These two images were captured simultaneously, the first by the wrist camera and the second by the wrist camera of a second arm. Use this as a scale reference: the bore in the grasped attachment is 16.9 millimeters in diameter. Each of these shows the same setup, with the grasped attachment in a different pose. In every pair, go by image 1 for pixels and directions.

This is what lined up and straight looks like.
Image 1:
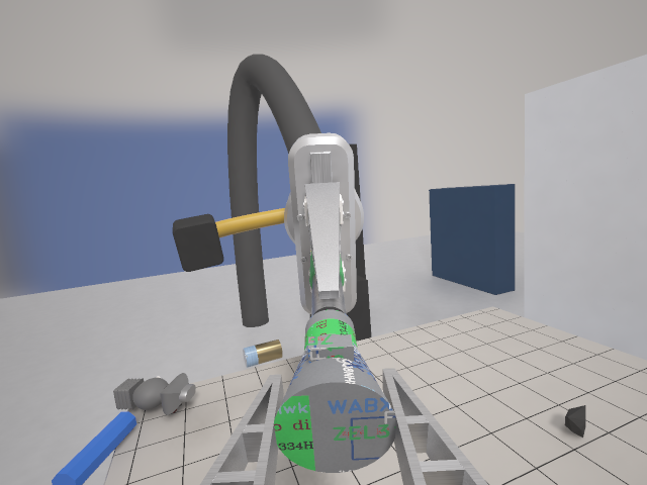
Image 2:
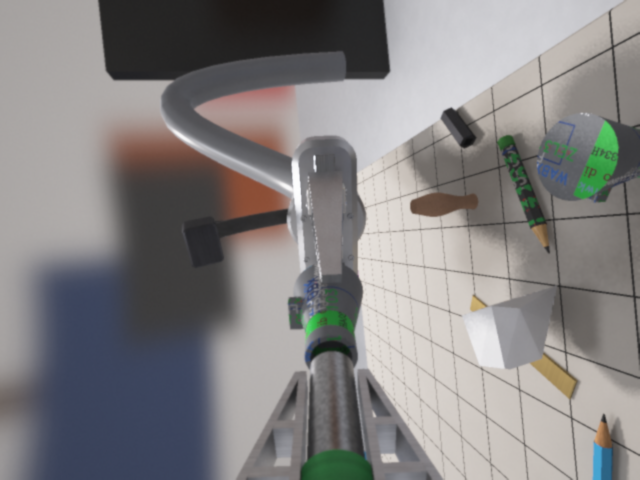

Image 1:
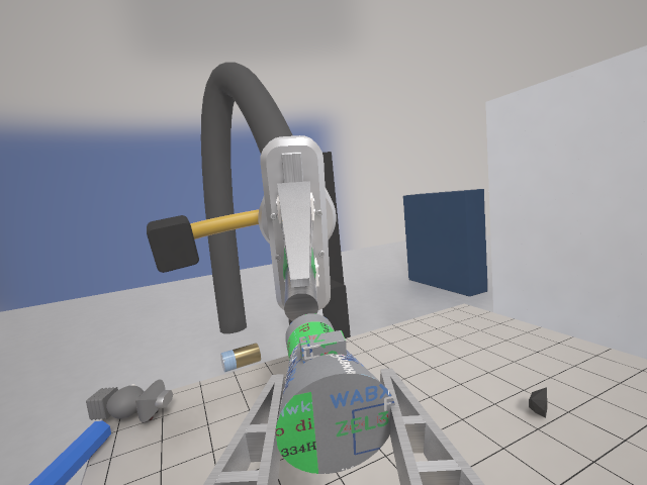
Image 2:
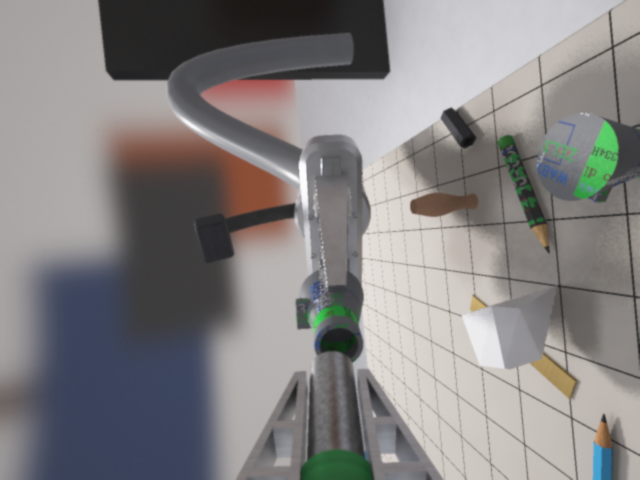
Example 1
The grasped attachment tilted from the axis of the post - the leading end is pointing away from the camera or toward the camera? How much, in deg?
away, 2°

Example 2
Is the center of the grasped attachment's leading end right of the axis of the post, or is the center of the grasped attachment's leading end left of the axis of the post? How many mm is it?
right, 3.0 mm

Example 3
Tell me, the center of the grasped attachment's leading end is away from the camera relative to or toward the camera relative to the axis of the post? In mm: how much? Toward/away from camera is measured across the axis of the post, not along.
away, 3.5 mm

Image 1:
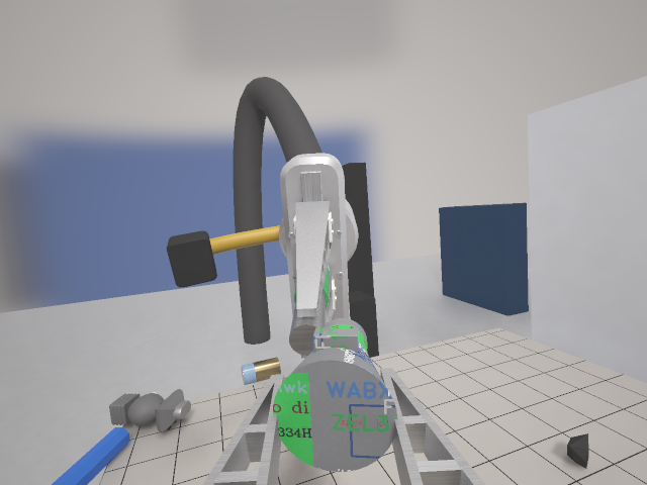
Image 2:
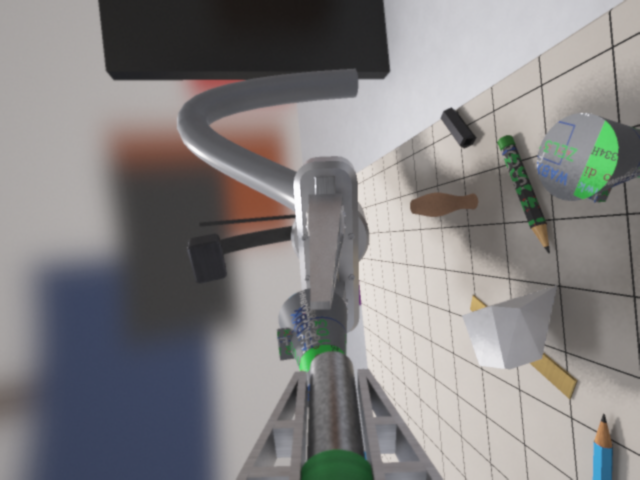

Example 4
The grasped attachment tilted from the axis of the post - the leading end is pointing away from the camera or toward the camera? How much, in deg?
away, 8°

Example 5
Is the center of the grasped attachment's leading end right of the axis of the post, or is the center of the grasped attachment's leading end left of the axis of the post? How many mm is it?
right, 16.3 mm

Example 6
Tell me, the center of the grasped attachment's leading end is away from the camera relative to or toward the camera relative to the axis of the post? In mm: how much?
toward, 2.6 mm

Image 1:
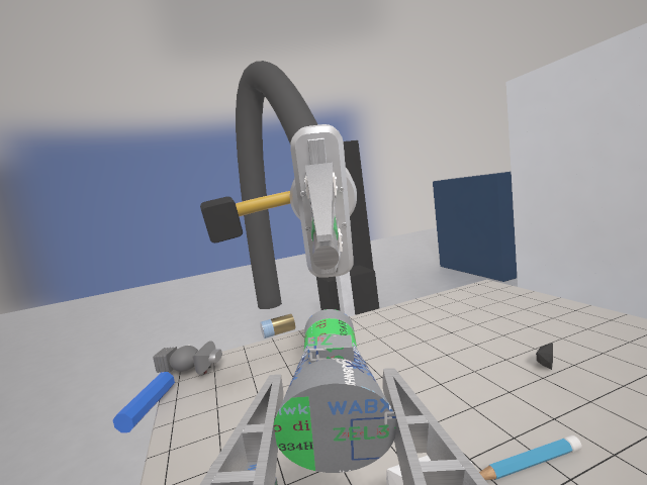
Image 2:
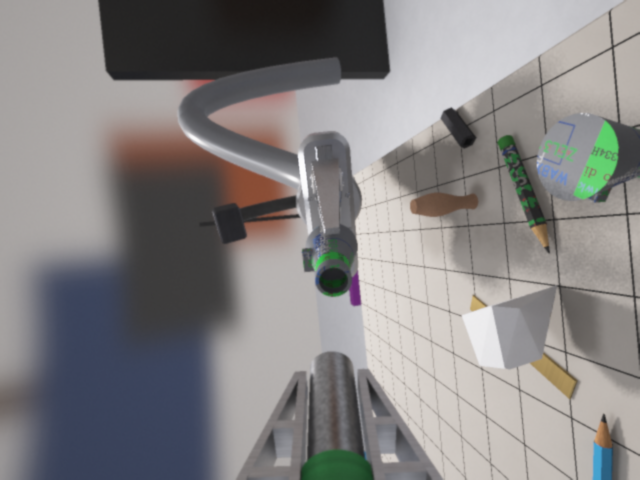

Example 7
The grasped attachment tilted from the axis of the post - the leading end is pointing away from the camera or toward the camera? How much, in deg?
toward, 1°

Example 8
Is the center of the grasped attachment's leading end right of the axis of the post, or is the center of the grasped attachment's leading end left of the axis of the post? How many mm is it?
right, 0.1 mm

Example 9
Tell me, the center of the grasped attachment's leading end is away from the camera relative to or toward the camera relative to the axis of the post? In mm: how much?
away, 3.4 mm

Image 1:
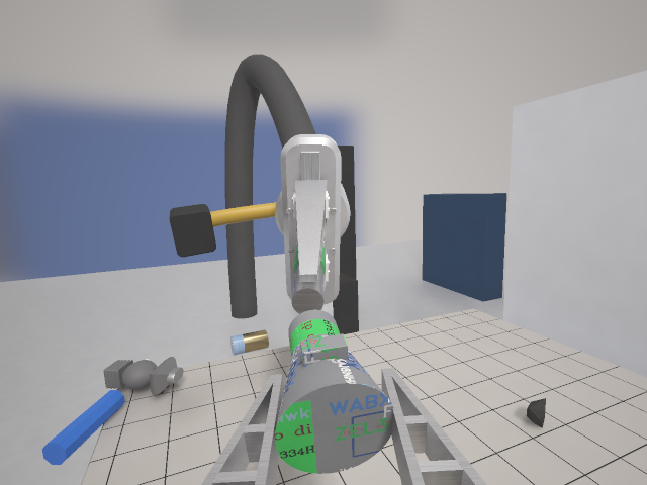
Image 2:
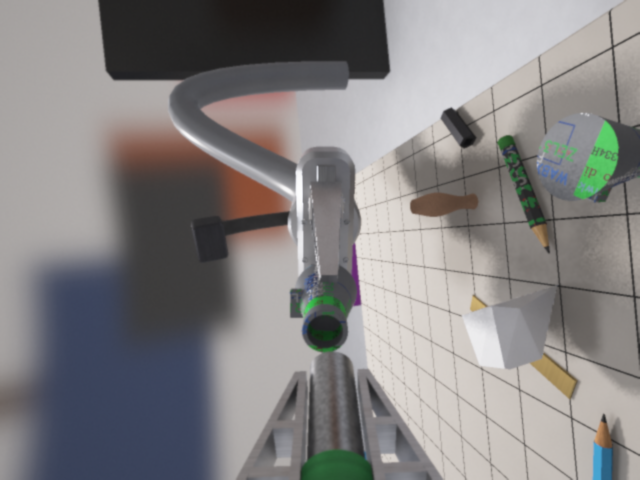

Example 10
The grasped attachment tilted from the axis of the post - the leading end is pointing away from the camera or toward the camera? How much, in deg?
toward, 1°

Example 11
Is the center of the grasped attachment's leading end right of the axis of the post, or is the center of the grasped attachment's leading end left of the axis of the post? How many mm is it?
right, 2.8 mm

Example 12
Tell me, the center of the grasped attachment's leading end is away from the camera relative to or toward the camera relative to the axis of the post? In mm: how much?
toward, 2.5 mm

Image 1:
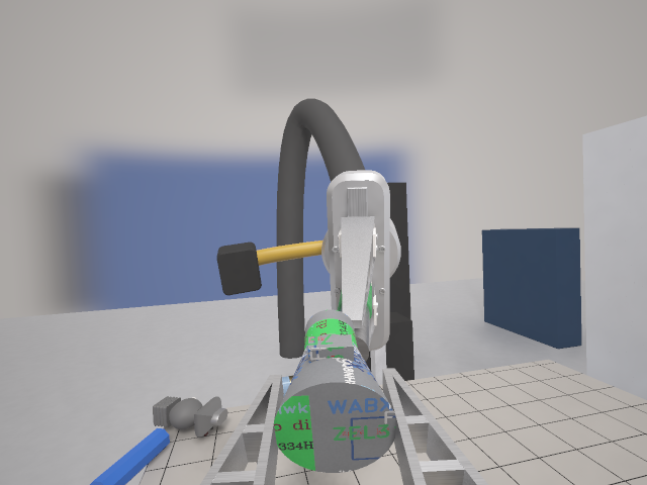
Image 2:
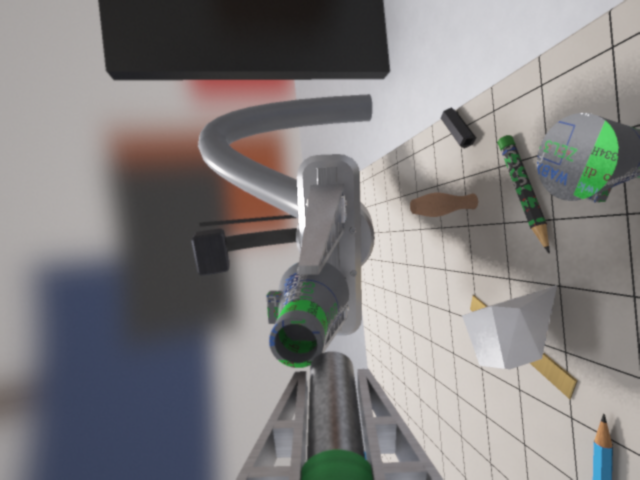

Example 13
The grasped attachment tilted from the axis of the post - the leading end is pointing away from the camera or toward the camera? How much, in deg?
toward, 5°

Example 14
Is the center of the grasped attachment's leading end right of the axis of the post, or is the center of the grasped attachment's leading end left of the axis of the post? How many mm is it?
left, 10.9 mm

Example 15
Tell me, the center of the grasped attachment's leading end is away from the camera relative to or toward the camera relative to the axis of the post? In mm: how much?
toward, 11.8 mm
